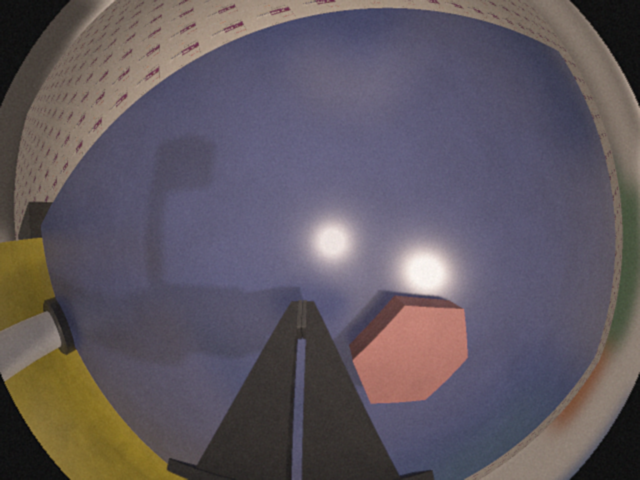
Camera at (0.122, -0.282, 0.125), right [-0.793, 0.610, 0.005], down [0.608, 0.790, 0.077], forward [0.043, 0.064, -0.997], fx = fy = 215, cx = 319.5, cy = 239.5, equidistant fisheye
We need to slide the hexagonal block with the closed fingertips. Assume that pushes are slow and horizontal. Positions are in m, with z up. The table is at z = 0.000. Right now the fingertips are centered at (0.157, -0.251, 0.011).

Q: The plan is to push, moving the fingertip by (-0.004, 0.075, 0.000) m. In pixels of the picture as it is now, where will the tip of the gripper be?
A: (378, 378)

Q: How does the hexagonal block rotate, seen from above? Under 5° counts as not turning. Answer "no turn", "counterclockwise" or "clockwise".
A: counterclockwise

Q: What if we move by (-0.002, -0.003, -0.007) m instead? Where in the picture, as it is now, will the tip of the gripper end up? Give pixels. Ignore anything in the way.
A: (304, 296)
